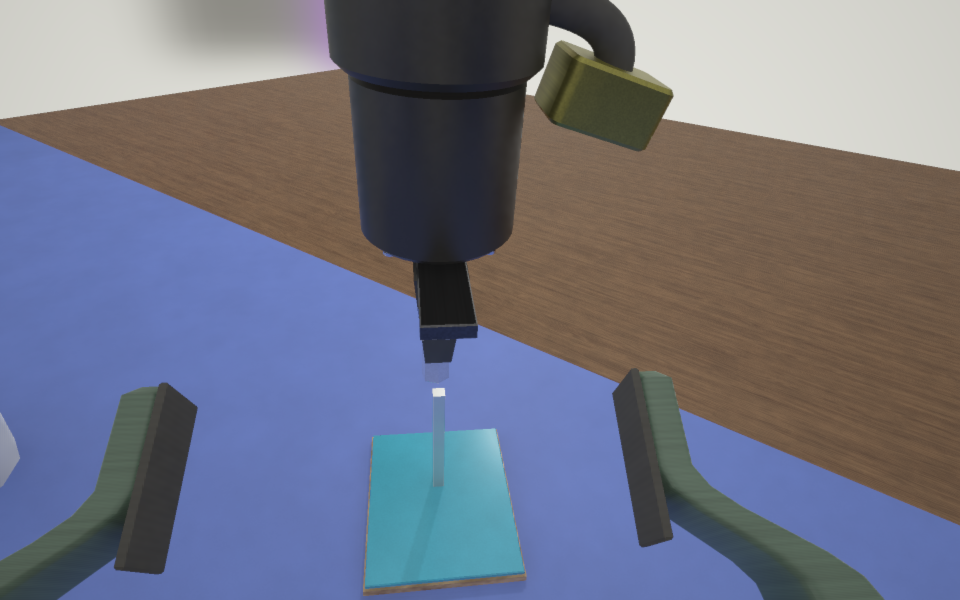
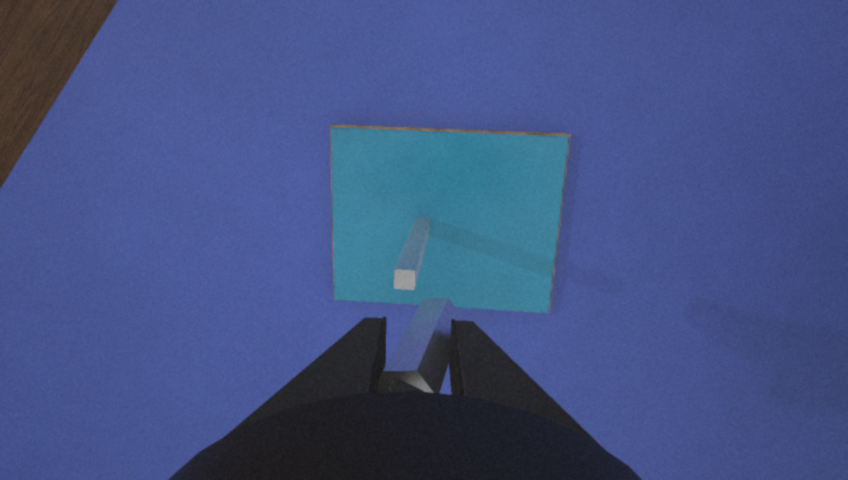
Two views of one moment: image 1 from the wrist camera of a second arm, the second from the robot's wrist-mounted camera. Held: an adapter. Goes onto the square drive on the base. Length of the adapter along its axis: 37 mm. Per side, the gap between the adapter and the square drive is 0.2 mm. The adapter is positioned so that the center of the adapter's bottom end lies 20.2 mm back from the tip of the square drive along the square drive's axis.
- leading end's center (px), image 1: [435, 376]
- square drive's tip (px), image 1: [438, 392]
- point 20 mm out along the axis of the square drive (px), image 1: [439, 361]
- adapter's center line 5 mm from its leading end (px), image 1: [435, 367]
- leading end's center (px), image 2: [438, 318]
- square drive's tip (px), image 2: [404, 279]
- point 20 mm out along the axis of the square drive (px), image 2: [395, 306]
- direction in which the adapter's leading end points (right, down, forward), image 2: [0.21, -0.27, 0.94]
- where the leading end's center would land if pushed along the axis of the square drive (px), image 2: [441, 289]
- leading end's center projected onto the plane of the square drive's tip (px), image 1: [435, 407]
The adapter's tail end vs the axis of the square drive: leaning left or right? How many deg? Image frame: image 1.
0.2 degrees left
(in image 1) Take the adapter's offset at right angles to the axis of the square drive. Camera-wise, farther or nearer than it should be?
Nearer
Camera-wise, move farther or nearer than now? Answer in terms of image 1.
Farther
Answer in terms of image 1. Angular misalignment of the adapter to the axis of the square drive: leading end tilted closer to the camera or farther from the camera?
closer
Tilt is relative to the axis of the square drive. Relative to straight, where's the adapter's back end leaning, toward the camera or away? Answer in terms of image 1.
It's leaning away from the camera.
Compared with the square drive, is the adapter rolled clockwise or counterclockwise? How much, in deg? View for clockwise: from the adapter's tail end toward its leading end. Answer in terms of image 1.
20.2 degrees clockwise
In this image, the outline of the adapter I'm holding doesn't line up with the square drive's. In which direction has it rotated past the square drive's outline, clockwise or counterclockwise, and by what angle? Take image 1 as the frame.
Clockwise, 20.2°.
